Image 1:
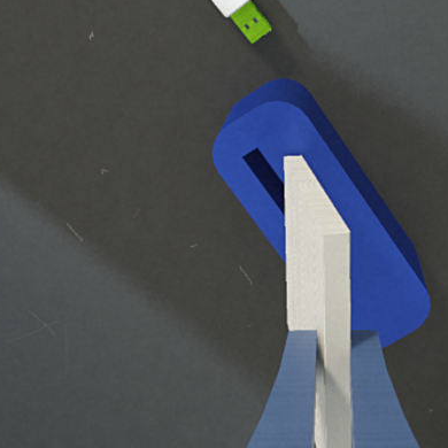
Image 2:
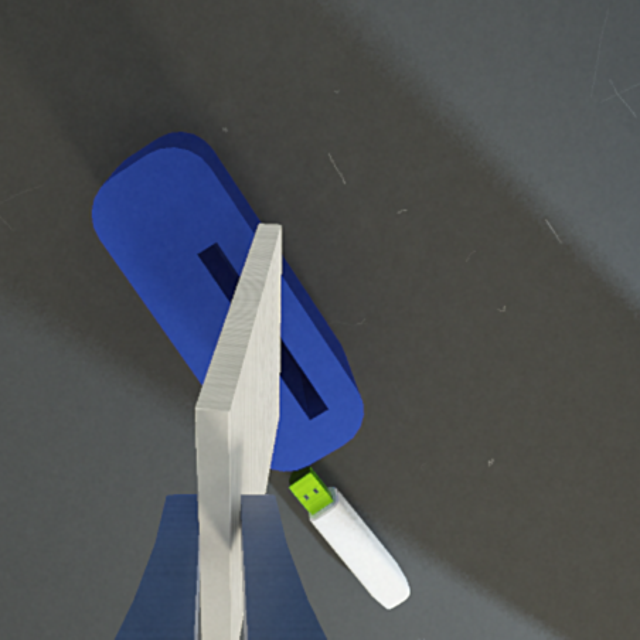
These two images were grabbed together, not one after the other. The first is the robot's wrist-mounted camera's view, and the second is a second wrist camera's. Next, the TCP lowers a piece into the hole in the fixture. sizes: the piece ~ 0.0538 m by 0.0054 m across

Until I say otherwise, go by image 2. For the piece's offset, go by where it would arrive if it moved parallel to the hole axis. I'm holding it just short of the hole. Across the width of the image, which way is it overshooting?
To the right.
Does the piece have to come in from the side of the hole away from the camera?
No
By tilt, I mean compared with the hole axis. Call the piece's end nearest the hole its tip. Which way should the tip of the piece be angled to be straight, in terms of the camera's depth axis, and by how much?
Away from the camera, 7°
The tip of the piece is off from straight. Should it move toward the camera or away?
away
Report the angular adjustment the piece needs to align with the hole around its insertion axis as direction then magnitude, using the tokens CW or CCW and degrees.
CCW 33
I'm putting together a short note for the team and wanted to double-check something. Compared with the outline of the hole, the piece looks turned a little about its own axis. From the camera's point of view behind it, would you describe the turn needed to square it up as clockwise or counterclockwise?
Counterclockwise
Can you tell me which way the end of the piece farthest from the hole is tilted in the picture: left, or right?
Left
